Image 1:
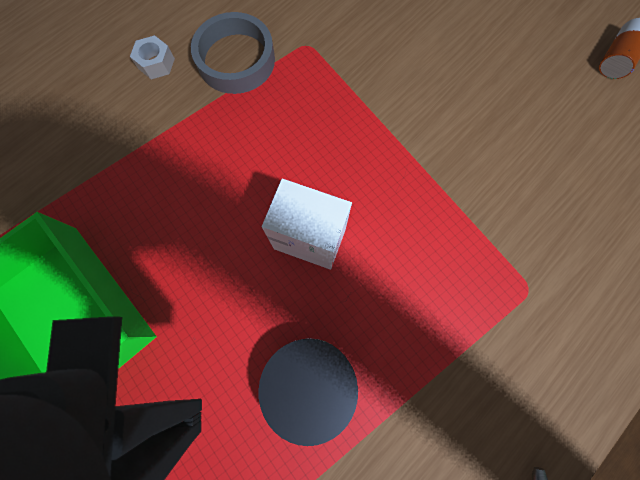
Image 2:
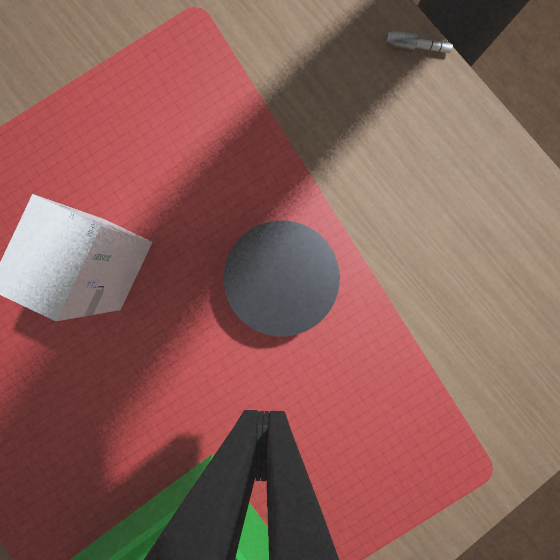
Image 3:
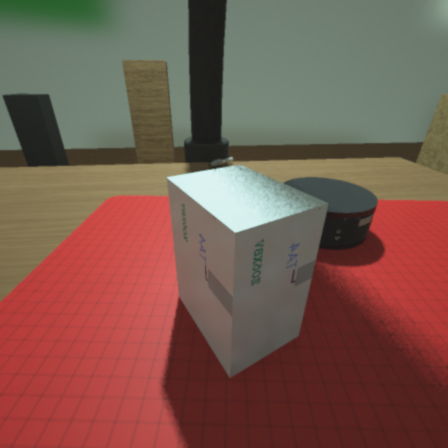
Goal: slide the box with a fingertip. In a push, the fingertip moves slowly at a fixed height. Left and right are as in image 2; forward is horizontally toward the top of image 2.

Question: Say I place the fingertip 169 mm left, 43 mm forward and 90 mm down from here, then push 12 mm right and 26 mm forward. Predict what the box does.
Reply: It slides, and turns clockwise by about 15° (seen from above).
